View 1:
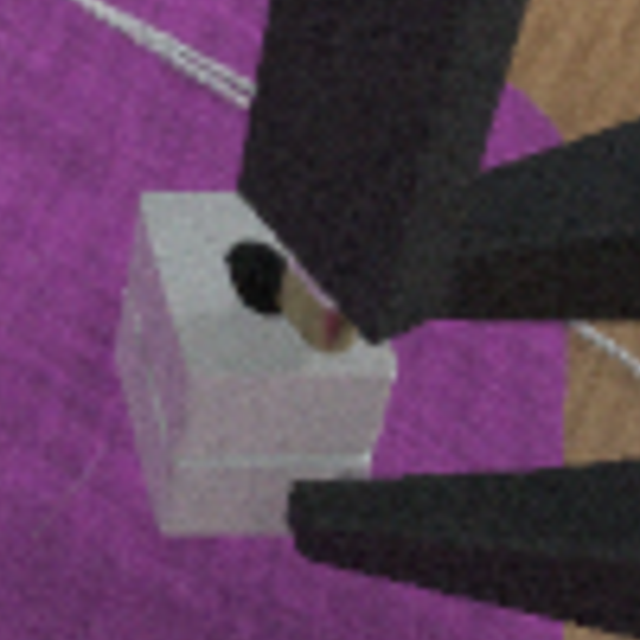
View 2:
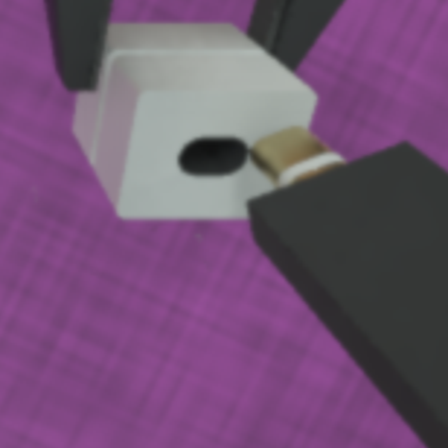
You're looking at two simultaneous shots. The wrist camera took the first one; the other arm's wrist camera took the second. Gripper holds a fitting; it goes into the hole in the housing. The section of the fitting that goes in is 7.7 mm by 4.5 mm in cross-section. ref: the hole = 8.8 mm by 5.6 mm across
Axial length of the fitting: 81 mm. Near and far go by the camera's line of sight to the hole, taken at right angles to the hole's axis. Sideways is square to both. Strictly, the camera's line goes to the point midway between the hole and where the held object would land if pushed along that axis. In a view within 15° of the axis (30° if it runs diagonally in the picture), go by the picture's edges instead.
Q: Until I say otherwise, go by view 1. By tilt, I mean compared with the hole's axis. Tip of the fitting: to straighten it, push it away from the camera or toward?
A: Toward
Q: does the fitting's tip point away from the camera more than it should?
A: yes
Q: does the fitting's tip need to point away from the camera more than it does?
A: no
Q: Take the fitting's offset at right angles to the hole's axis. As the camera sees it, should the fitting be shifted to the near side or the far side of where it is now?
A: the far side
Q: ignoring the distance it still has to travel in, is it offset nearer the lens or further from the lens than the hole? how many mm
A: nearer the lens, 4.9 mm
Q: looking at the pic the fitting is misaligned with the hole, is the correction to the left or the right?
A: to the left
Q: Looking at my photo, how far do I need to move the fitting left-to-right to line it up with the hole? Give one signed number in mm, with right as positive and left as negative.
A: -5.3 mm
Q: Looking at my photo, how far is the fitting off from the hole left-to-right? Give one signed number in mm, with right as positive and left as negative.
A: +5.3 mm
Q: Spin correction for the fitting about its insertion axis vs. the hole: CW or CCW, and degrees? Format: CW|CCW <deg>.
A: CW 23.0
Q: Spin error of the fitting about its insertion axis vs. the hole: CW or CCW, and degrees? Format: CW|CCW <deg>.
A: CCW 23.0
